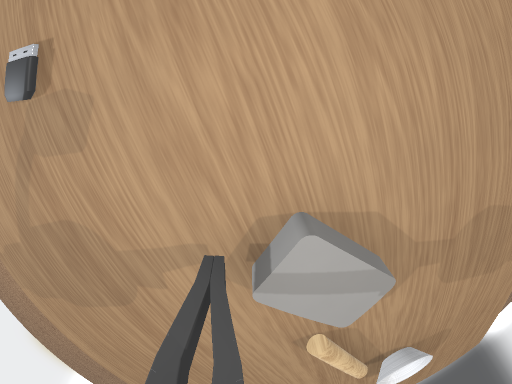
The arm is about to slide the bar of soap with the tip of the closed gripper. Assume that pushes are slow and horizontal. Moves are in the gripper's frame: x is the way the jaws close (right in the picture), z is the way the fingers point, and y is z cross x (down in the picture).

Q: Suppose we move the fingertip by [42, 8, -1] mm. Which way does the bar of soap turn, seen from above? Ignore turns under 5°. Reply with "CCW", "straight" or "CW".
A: straight

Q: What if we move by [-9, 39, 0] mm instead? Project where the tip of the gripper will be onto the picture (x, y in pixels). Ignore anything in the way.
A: [207, 301]

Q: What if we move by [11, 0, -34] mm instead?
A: [229, 312]

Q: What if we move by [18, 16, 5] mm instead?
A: [245, 276]
